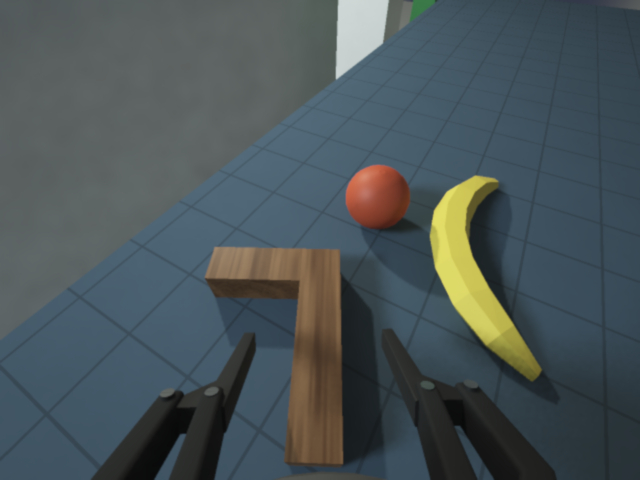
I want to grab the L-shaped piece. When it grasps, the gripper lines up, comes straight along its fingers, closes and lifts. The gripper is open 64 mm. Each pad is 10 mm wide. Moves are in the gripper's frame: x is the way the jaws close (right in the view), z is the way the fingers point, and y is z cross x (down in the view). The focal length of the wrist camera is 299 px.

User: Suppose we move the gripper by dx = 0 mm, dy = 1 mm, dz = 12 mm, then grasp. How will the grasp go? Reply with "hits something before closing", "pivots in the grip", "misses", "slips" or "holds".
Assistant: misses

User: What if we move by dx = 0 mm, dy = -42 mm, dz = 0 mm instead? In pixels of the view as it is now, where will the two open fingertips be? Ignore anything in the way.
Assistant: [250, 261] and [383, 258]

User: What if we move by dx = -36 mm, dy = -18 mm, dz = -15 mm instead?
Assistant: [166, 324] and [310, 320]

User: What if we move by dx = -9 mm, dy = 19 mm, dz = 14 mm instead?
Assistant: [246, 360] and [360, 357]
